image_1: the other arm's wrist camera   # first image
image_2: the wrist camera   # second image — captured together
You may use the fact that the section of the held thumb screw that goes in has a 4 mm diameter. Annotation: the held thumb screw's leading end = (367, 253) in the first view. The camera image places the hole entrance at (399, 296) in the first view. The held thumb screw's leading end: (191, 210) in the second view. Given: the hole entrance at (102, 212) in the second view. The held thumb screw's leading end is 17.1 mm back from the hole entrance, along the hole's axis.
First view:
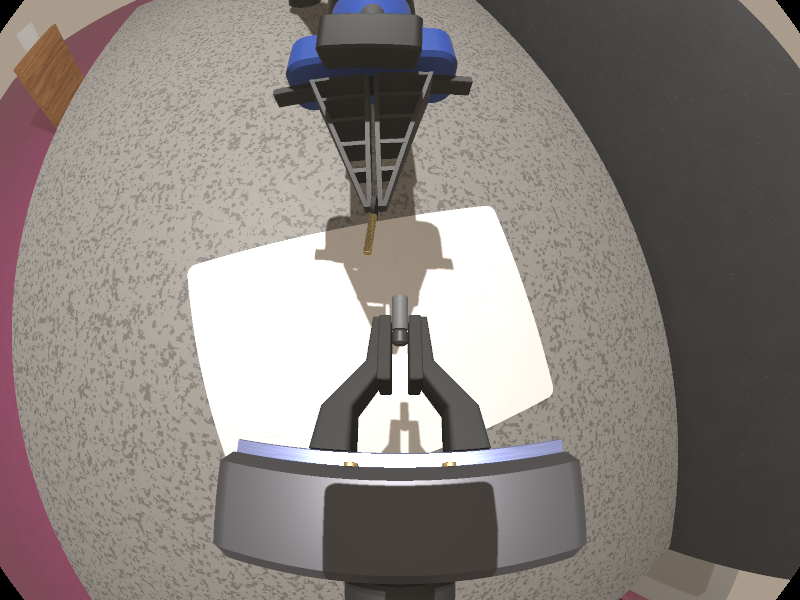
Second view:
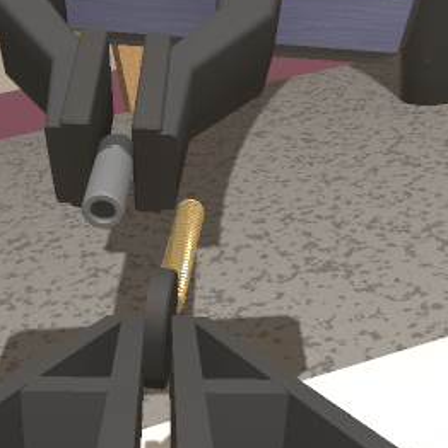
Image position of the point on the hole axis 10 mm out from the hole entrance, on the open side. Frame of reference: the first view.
(399, 278)
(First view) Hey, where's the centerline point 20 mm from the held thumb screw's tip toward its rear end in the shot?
(372, 219)
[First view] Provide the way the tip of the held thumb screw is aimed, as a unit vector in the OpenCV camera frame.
[-0.09, 0.94, -0.34]
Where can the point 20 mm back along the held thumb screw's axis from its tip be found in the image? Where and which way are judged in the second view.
(170, 291)
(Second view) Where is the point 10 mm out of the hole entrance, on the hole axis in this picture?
(94, 244)
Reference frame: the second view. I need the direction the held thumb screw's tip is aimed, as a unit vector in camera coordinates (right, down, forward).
[0.10, -0.63, 0.77]
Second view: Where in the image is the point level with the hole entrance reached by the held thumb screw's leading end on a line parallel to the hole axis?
(195, 154)
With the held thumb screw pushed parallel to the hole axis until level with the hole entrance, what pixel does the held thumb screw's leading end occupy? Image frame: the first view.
(365, 286)
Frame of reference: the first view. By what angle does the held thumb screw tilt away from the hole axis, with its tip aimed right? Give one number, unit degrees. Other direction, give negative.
-5.0
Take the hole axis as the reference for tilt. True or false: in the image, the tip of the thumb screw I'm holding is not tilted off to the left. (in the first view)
False
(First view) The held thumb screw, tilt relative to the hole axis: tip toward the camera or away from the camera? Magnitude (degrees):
1.9 degrees away
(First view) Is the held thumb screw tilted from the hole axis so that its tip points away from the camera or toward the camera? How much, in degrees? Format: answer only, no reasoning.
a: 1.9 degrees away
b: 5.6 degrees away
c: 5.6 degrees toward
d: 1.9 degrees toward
a
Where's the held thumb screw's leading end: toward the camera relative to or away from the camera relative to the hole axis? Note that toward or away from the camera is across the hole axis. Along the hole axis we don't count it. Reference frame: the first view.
Toward
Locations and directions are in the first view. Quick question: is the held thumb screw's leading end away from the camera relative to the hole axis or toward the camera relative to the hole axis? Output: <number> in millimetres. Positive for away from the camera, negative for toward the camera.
-11.3
